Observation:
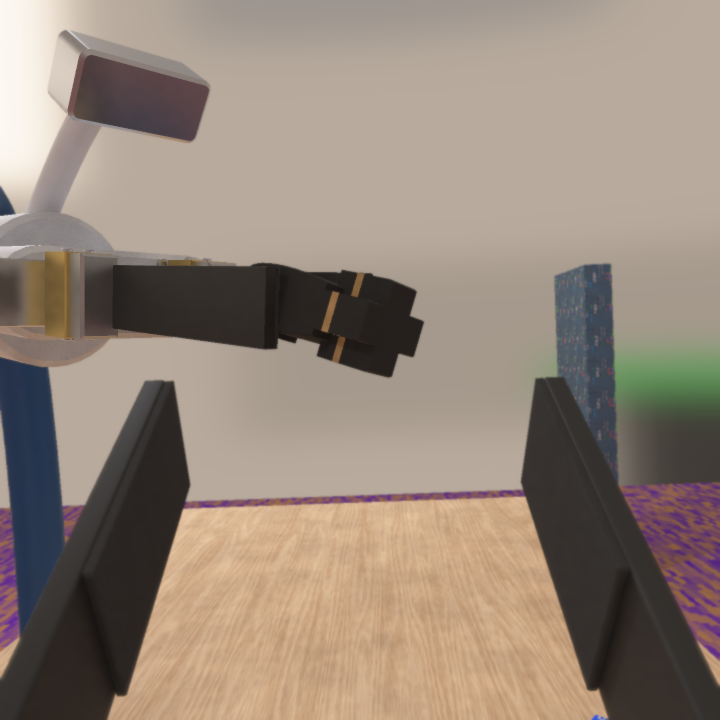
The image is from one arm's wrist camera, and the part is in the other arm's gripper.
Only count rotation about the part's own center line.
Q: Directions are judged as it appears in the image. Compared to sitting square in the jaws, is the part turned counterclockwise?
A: No
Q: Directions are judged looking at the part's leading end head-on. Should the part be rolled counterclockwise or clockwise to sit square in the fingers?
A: Counterclockwise
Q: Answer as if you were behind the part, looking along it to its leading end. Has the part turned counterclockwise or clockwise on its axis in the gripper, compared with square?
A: Counterclockwise
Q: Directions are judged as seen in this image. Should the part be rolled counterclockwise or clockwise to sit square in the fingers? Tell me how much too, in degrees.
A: 13.0° counterclockwise
